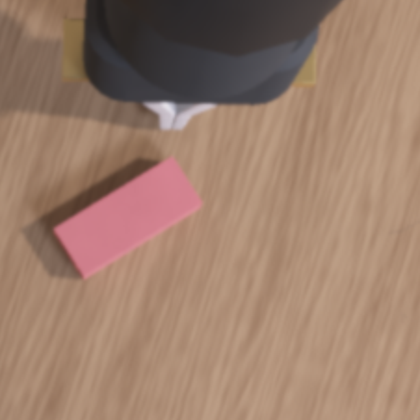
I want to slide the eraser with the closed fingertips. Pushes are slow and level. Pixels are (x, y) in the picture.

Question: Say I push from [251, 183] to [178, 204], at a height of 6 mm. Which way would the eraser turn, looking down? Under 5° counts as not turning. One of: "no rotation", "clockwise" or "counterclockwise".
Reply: no rotation
